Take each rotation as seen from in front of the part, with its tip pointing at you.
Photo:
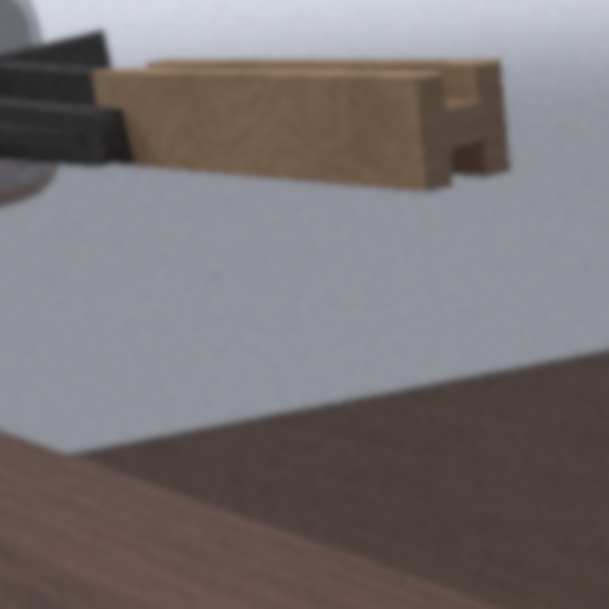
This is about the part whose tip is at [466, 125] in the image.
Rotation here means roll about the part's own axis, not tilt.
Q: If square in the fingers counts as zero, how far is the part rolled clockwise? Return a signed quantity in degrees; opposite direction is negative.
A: 4
